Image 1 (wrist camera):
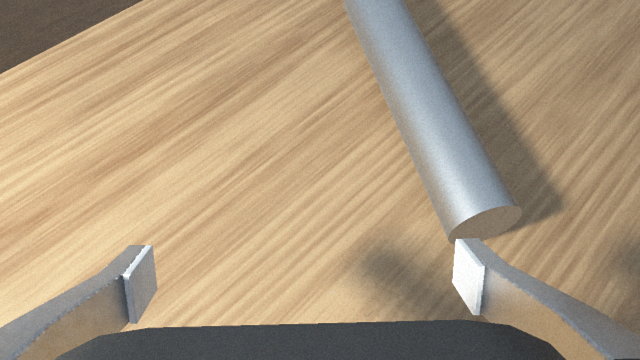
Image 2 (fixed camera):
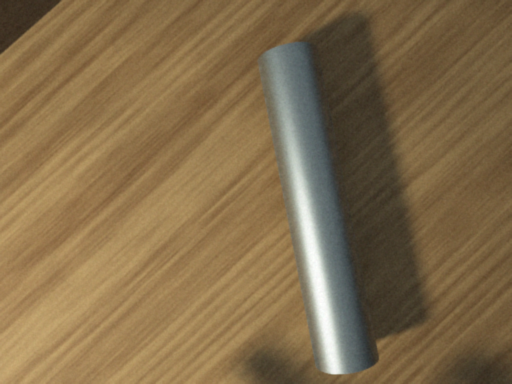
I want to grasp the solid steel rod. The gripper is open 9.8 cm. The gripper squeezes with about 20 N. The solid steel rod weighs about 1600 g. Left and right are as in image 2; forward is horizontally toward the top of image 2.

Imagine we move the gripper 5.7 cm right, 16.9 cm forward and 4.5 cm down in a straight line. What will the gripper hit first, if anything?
Nothing
